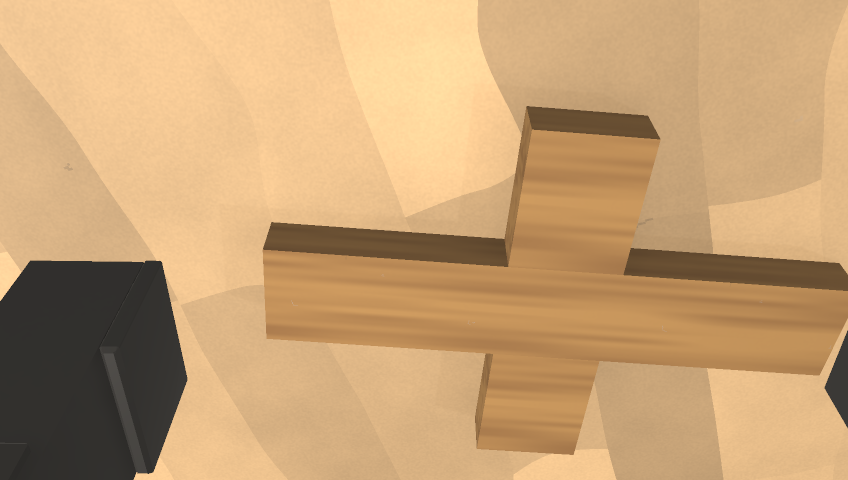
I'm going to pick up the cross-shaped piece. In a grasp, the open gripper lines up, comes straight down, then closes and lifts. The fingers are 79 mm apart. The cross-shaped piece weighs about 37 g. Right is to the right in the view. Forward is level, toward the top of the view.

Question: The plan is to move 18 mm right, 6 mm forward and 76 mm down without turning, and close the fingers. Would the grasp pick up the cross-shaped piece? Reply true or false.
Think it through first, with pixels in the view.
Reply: Open fingertips: (371, 45) and (778, 50)
Their height above the table: 7 mm
Way in: clear.
Between the pads: nothing. They close 6 mm to the side of it.
Answer: false

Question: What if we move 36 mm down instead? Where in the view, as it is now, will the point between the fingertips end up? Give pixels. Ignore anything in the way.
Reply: (491, 176)

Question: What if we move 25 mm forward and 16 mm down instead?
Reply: (512, 75)

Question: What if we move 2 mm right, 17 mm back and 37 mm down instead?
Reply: (500, 260)

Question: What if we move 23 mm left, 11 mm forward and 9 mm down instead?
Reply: (317, 202)

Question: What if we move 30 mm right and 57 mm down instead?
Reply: (652, 118)
